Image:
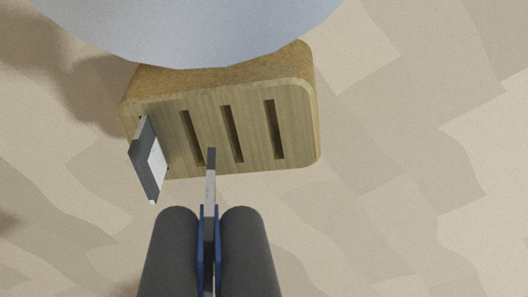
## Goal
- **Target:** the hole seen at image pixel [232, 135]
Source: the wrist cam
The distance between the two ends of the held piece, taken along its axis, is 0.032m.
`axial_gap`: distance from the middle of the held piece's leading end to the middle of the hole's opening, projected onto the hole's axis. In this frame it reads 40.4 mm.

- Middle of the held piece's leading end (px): (211, 183)
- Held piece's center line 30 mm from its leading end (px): (208, 272)
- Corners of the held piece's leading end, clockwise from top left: (207, 146), (215, 146), (215, 216), (207, 216)
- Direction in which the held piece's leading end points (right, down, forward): [0.03, -0.62, 0.79]
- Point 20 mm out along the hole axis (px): (226, 174)
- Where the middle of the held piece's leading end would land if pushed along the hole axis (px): (227, 98)
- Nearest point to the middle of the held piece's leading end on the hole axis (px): (219, 222)
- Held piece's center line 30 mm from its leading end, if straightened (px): (194, 277)
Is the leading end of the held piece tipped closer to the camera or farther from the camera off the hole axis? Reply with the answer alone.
Farther
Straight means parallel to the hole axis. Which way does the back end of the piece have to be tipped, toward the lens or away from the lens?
Away from the lens
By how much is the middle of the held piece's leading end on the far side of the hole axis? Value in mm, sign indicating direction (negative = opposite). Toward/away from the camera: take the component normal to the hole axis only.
-14.7
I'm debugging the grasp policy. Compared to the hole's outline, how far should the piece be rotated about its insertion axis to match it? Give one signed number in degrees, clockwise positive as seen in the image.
-13.3°
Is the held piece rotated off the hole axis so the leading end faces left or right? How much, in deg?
Left, 5.5°
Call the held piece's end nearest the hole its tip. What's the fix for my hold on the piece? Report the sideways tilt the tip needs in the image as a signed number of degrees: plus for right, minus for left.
5.5°
